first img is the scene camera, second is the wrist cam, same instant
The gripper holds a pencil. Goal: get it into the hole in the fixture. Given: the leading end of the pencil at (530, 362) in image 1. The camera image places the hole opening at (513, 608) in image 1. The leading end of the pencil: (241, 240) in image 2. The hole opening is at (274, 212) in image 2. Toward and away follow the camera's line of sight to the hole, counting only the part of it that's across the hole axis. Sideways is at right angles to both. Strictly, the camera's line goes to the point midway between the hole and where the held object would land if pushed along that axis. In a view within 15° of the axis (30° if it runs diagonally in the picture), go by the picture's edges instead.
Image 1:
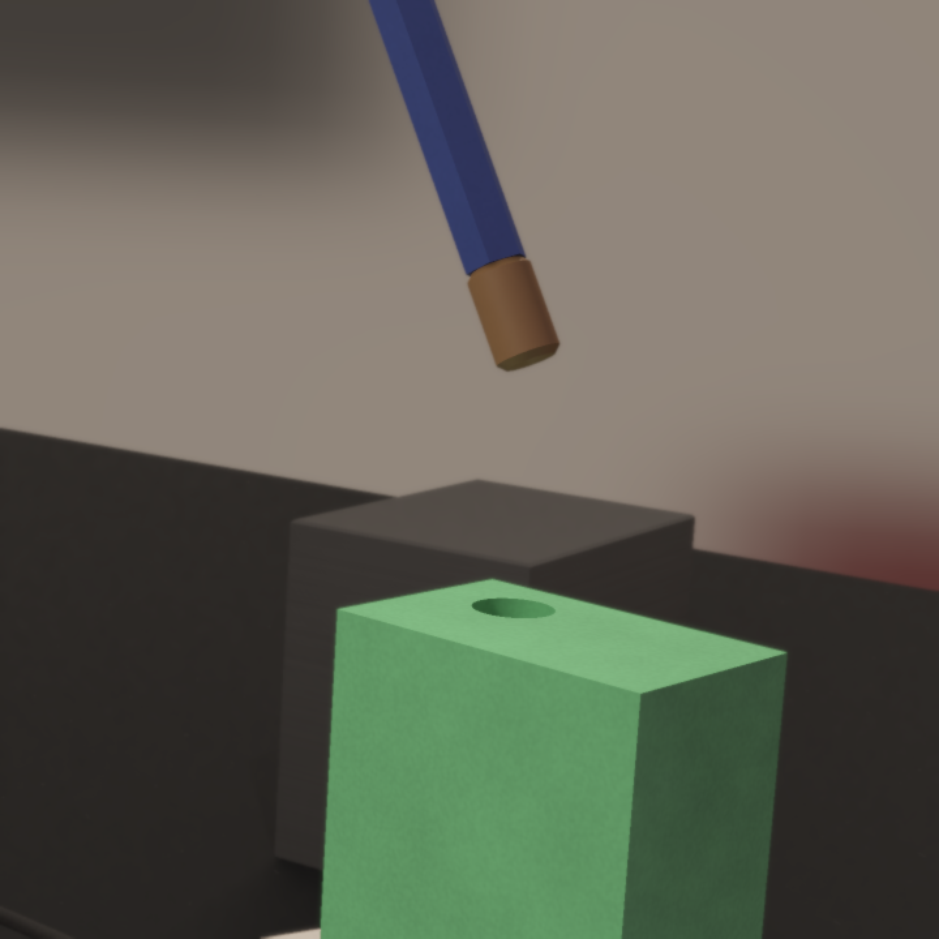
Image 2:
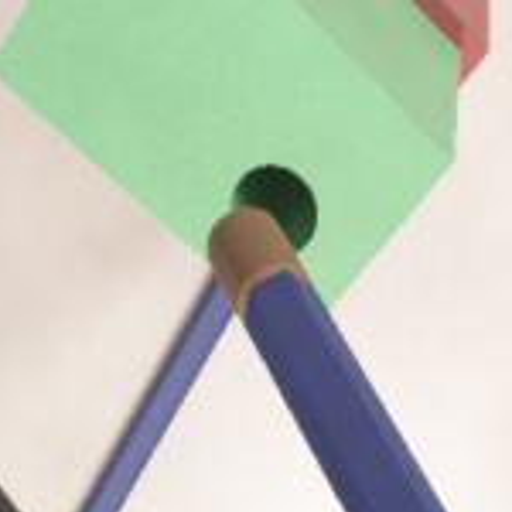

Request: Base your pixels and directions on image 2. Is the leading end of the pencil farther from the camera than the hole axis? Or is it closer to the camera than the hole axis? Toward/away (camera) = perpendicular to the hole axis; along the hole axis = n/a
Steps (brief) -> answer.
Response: Image 2: leading end at (241, 240), hole at (274, 212)
Image 1: leading end at (530, 362), hole at (513, 608)
Let g be the gap along the axis, d the offset away from image 2's camera, and s the offset to the right in image 2
s ≈ -2.4 mm
In image 2 it looks 4.3 mm out along the axis: 0.28 g + 0.96 d + 0.02 s = 4.3
In image 1 it looks 33.0 mm out along the axis: 0.97 g + 0.21 d + 0.09 s = 33.0
Solving: g = 35.5 mm, d = -5.8 mm
So: closer

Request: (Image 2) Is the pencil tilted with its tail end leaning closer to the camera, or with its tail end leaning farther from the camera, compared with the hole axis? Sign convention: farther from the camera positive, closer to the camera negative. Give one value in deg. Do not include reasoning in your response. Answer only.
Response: 4

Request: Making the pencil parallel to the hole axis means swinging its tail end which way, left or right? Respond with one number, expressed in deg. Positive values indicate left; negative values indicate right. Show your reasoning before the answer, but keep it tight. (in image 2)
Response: Leading end at (241, 240)
30 mm back along its center line: (327, 392)
If it were straight, that would be at (207, 329)
The difference has a component of 135.7 px right
At about 10.0 px/mm, that's 135.7 / 10.0 = 13.6 mm
Its tail end leans asin(13.6 / 30) = 27° that way, so its leading end points left
So: 27
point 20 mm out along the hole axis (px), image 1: (523, 467)
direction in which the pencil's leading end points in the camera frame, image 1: [0.33, 0.94, -0.08]
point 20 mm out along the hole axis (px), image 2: (258, 257)
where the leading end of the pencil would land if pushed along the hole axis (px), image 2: (272, 161)
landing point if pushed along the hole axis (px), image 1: (513, 618)

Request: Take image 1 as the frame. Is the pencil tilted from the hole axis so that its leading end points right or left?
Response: right
